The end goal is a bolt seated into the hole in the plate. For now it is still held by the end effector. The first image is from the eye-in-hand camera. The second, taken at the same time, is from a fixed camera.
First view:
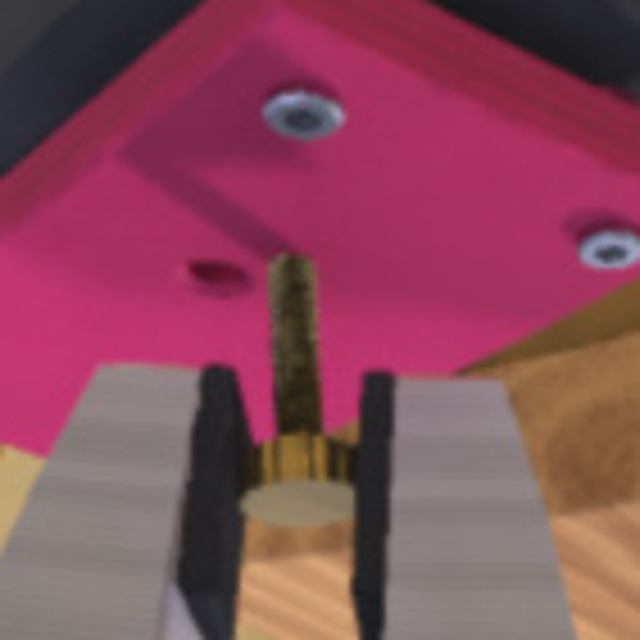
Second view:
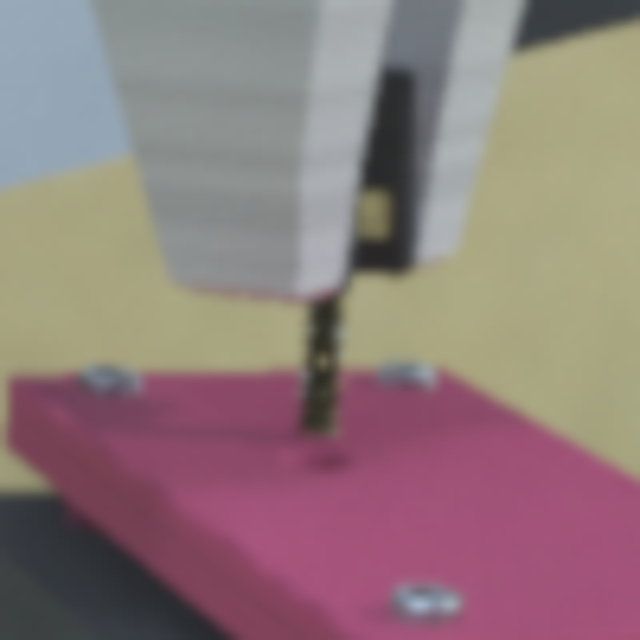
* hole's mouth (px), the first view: [215, 279]
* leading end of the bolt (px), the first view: [291, 265]
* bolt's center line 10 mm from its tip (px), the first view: [297, 405]
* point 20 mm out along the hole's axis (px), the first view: [183, 570]
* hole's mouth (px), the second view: [317, 459]
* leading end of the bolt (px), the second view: [317, 433]
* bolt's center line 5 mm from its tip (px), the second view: [322, 360]
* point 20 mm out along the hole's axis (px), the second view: [336, 160]
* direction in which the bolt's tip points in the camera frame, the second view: [-0.09, 0.99, 0.13]
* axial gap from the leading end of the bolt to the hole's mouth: 0.3 mm
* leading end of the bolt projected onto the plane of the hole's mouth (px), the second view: [316, 438]
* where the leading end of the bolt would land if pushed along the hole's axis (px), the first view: [291, 261]

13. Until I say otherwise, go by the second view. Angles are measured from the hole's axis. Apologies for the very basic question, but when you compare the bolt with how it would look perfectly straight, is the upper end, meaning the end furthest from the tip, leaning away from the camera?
Yes

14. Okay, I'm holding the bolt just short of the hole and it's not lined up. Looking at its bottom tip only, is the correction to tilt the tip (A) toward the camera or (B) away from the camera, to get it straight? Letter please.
B

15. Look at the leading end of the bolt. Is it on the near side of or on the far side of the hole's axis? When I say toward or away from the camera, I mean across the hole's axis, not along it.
far side

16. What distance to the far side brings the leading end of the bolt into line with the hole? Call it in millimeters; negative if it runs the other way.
-6.0

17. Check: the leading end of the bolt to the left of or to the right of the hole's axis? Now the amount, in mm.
0.2 mm left

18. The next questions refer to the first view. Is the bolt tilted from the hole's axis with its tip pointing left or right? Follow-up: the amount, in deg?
6° left

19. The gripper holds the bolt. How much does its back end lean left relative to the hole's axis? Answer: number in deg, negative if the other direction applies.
-6
